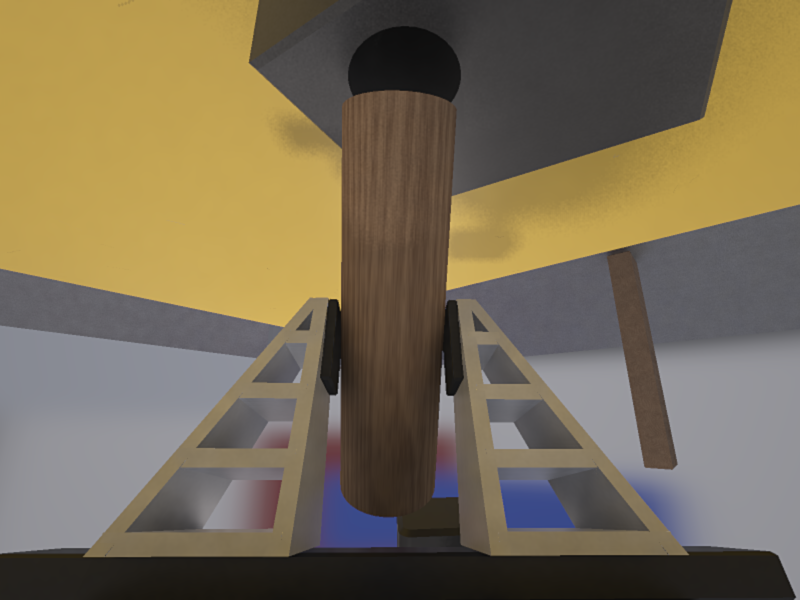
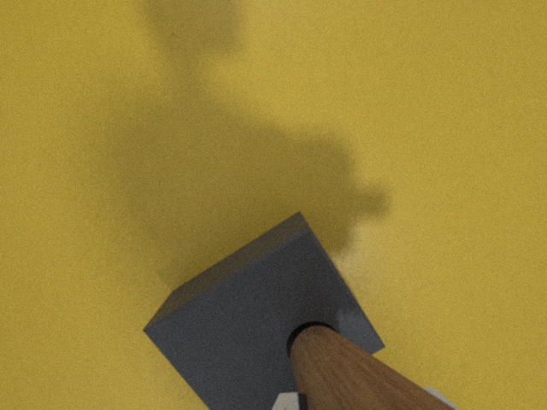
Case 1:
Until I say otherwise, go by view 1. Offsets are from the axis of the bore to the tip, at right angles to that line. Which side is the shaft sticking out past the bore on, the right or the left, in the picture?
left
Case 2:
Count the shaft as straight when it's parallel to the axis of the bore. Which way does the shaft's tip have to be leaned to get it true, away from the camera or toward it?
Away
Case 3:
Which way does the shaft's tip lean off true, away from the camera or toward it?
Toward
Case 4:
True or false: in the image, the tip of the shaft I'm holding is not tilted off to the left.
True
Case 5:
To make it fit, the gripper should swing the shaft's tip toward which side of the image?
Left
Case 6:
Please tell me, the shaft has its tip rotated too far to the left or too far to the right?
Too far to the right.
